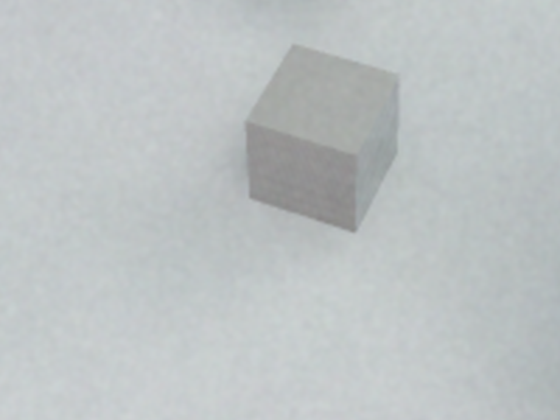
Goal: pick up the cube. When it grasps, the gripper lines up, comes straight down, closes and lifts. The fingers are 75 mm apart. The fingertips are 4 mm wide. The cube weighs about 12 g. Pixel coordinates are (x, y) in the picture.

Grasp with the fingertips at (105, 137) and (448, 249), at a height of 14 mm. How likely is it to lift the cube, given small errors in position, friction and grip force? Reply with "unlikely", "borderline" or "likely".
unlikely
